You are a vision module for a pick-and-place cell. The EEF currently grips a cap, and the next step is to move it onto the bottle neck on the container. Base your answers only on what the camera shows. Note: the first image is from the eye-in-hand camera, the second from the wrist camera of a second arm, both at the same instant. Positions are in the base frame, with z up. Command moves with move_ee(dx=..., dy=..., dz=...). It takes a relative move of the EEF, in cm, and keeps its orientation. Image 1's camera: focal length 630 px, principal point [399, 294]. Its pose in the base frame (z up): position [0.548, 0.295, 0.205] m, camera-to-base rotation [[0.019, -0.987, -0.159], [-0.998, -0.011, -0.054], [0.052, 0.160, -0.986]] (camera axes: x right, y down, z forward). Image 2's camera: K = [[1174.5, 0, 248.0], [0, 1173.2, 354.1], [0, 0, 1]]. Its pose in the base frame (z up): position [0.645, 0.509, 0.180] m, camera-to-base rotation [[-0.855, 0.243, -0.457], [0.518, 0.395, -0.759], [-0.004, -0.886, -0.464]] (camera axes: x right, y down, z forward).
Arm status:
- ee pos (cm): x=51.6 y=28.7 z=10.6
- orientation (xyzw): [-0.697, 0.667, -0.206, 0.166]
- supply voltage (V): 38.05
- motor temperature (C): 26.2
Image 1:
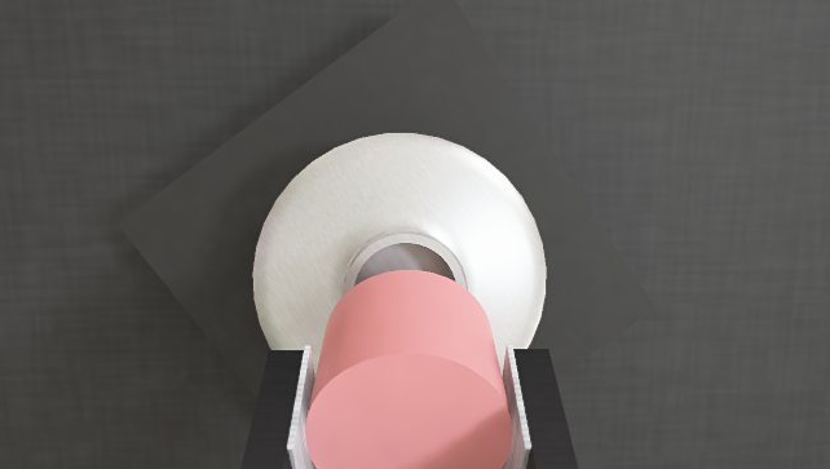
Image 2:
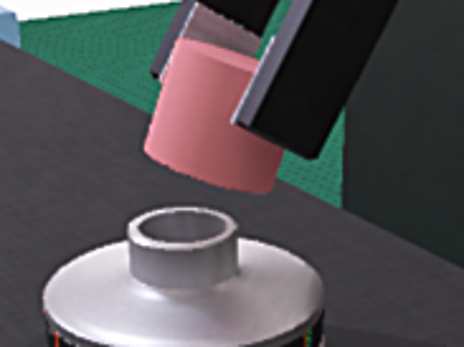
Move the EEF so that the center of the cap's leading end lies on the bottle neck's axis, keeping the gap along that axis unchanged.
move_ee(dx=0.7, dy=0.0, dz=0.0)

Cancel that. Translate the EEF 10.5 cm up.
move_ee(dx=0.0, dy=0.0, dz=10.5)
